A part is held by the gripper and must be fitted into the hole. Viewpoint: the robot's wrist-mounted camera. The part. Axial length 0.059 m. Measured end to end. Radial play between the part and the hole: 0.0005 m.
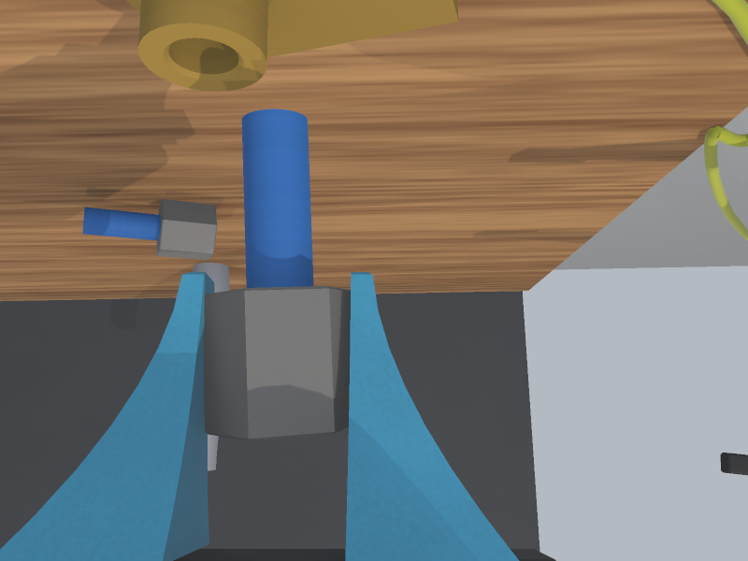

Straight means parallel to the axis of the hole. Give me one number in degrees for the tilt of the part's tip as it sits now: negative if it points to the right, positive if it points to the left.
+3°
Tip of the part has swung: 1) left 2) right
1
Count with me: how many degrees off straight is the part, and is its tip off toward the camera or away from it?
7 degrees, toward the camera.
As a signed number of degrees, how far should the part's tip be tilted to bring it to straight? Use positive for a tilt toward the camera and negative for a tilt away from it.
-7°
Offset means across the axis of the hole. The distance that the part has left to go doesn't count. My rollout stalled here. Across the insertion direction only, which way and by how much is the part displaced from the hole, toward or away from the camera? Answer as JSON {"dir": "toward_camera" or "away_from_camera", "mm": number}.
{"dir": "toward_camera", "mm": 3.7}
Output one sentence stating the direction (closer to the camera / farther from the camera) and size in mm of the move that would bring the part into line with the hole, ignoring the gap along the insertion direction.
Move it 3.7 mm farther from the camera.
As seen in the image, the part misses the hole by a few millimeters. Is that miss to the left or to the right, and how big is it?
To the right, 14.1 mm
